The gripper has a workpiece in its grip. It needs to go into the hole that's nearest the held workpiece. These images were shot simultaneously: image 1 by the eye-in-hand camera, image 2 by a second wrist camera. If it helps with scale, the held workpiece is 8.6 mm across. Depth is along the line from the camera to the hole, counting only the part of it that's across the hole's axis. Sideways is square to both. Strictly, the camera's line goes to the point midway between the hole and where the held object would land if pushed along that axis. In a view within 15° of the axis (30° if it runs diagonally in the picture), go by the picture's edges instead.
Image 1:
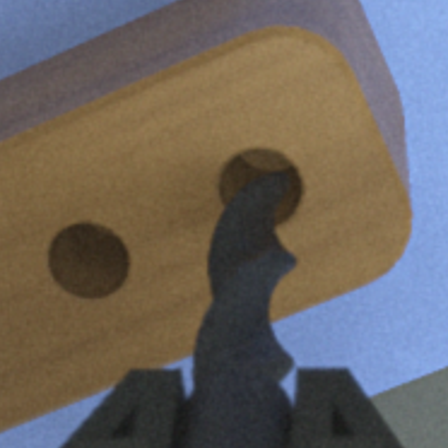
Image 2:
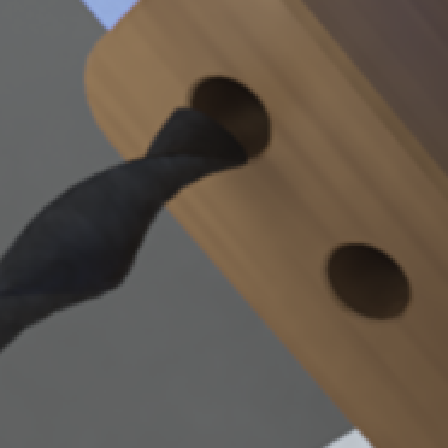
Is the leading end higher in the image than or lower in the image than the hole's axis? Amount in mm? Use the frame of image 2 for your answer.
0.0 mm

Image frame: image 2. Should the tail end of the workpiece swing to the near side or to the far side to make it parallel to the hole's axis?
far side

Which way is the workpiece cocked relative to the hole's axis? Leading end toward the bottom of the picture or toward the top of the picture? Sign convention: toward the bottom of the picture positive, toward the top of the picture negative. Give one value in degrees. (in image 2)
0.6
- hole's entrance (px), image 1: [260, 190]
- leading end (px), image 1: [257, 200]
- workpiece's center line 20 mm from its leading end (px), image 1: [251, 276]
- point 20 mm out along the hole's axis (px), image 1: [247, 256]
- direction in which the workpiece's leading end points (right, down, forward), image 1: [-0.02, -0.45, 0.89]
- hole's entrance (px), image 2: [228, 120]
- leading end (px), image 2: [210, 136]
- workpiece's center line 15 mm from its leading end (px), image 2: [118, 215]
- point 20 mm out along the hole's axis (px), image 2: [102, 231]
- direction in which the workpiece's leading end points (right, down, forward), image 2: [0.42, -0.43, 0.80]
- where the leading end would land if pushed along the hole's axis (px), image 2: [228, 121]
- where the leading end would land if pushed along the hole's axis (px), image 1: [259, 190]

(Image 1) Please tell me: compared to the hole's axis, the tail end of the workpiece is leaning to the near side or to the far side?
far side
